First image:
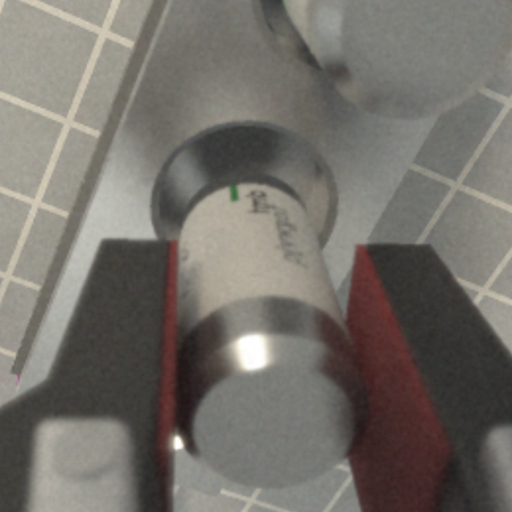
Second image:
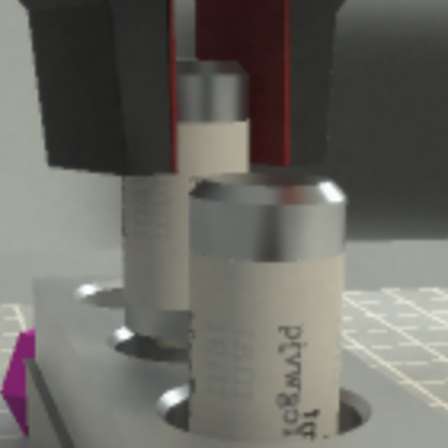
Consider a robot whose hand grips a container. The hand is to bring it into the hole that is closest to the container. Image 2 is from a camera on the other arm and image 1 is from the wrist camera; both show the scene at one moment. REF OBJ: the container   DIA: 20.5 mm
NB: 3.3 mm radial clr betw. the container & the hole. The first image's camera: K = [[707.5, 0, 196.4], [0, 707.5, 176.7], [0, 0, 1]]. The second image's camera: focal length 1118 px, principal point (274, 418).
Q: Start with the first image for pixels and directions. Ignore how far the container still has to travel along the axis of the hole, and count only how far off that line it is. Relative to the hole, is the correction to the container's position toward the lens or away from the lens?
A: Toward the lens
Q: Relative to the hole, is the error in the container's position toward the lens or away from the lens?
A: Away from the lens
